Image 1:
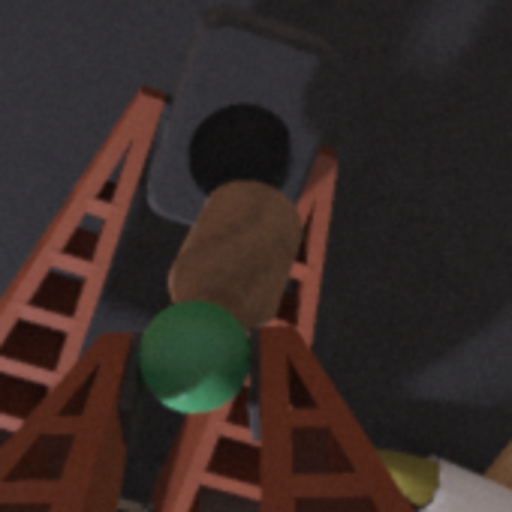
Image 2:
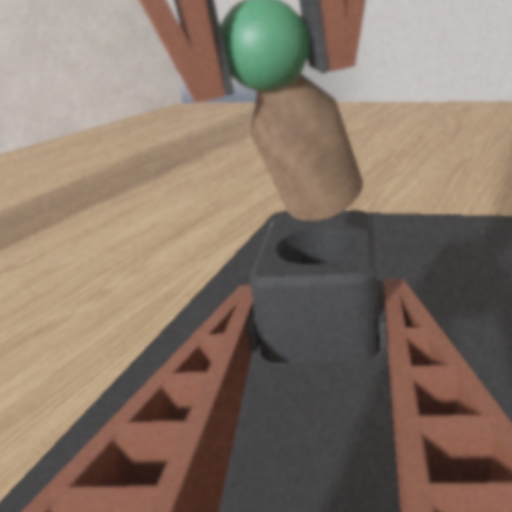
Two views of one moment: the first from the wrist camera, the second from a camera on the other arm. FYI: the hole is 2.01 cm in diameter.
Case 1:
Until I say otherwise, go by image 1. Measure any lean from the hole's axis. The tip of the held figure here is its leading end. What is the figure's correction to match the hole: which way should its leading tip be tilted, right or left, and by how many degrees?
Left, 21 degrees

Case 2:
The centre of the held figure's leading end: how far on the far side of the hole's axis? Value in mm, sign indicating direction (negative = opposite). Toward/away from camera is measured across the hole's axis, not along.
7.5

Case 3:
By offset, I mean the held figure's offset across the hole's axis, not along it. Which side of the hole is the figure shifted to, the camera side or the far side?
The far side, 7.5 mm.

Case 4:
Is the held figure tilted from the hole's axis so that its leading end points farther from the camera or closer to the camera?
Closer

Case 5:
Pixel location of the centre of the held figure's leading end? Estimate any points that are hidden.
(252, 223)

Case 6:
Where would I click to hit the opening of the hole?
(241, 156)

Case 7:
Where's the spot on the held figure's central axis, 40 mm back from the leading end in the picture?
(184, 380)

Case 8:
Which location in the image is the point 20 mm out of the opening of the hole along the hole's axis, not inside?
(250, 190)

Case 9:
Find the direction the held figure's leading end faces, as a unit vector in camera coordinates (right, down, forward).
[0.30, -0.56, 0.78]

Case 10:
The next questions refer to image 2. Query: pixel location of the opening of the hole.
(317, 245)

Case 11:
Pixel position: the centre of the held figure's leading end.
(324, 193)

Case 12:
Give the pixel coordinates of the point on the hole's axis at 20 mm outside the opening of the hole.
(309, 165)

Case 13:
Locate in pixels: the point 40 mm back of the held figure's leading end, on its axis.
(252, 16)

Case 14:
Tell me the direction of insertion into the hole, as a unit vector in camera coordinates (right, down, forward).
[0.08, 0.92, 0.38]

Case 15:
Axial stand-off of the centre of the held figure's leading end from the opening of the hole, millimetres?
15.5 mm

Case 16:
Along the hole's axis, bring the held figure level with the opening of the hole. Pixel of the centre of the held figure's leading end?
(329, 257)

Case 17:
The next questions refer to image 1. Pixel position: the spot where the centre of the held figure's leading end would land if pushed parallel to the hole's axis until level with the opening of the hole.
(245, 195)

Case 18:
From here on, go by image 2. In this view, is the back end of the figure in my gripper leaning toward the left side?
Yes
